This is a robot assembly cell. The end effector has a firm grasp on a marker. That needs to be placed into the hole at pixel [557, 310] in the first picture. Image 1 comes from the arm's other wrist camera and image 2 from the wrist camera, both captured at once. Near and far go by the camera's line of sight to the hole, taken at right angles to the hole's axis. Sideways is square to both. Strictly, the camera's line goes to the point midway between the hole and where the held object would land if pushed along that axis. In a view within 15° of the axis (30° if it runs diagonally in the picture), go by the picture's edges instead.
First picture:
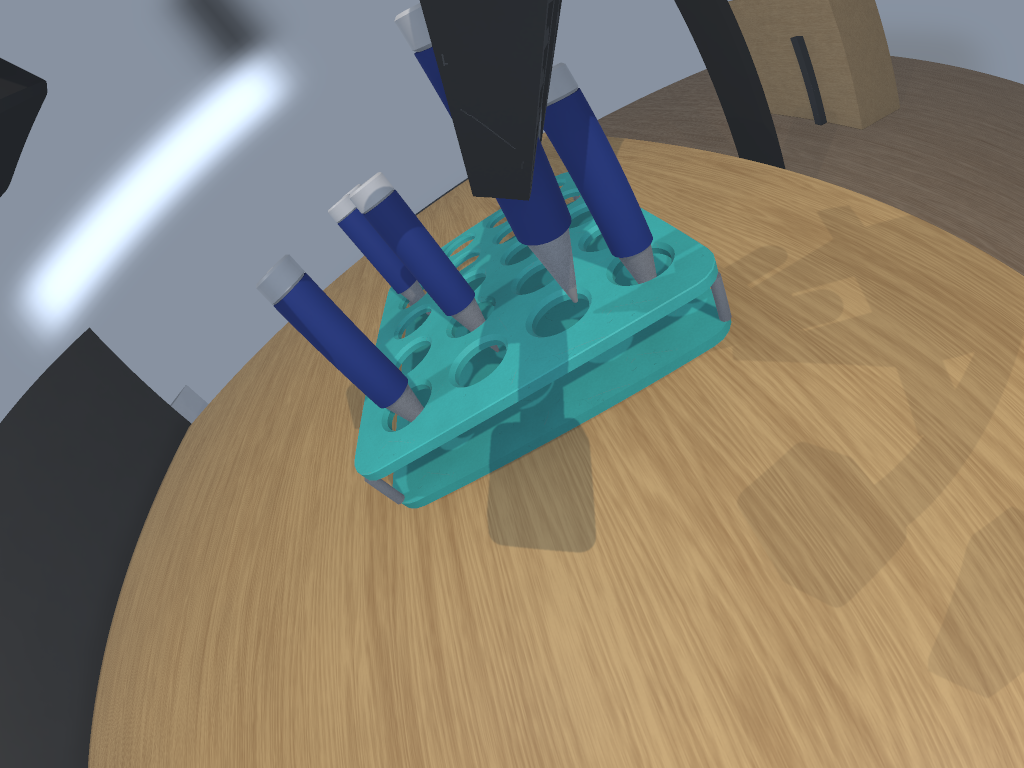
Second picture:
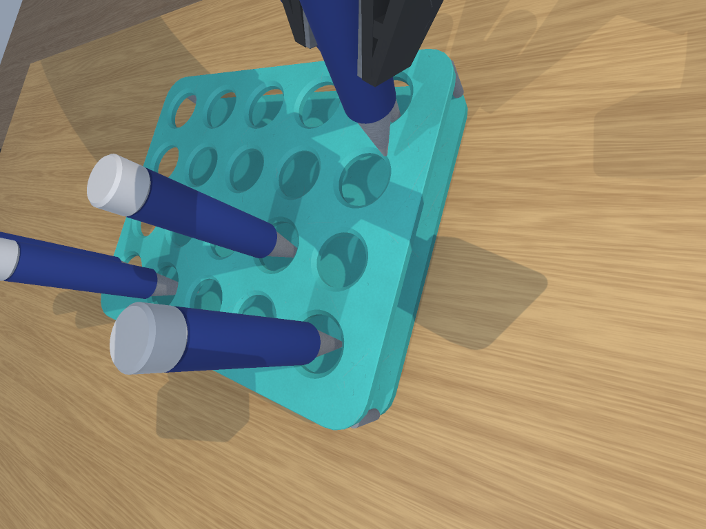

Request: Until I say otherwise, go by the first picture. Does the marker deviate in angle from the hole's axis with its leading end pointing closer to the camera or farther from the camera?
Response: Farther
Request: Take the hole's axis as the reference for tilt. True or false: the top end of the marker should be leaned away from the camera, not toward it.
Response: True
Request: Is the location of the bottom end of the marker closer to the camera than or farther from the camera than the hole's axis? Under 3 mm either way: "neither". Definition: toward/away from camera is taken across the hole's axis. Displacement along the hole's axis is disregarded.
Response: Closer
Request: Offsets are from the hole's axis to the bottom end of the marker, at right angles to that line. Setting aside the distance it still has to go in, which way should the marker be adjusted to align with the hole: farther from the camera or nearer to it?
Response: Farther
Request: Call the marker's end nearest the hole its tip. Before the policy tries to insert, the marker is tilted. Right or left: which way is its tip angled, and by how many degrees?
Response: Left, 5 degrees
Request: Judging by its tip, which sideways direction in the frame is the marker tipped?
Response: Left
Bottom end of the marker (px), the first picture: (575, 300)
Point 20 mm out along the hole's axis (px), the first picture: (532, 271)
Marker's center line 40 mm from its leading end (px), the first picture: (535, 209)
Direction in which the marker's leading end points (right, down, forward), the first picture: [0.38, 0.51, 0.77]
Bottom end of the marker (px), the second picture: (385, 154)
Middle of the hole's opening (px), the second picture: (360, 177)
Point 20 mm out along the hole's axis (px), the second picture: (338, 156)
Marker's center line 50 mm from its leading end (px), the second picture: (358, 61)
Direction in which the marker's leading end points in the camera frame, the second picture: [0.24, 0.24, 0.94]
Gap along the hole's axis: 8.0 mm
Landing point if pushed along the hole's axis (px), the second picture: (392, 163)
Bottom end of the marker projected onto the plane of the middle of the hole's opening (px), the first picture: (585, 317)
